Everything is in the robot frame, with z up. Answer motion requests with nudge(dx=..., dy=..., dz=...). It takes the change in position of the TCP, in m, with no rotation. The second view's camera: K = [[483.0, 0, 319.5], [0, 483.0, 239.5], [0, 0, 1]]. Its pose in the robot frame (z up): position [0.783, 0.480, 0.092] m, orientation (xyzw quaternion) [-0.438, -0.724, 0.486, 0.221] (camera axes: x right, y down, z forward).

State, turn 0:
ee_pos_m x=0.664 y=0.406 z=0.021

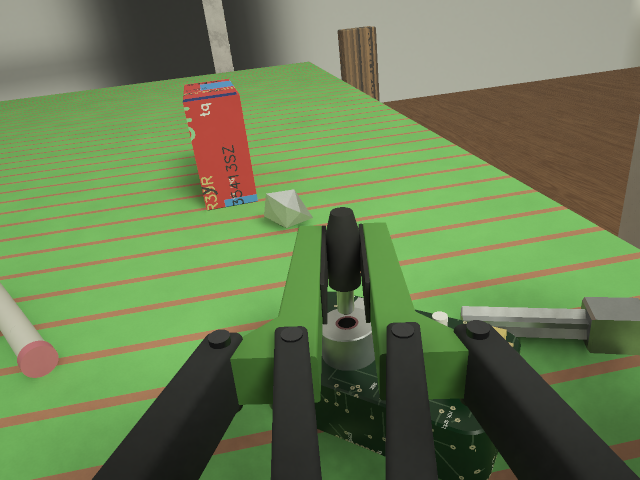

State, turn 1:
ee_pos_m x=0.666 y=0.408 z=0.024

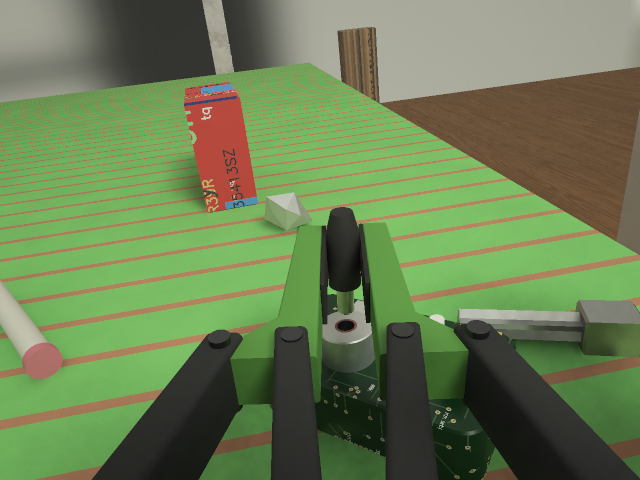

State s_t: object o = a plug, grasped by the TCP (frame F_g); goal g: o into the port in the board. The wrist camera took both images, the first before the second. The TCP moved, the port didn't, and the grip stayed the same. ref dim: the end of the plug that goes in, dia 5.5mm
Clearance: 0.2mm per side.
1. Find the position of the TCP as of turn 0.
x=0.664 y=0.406 z=0.021
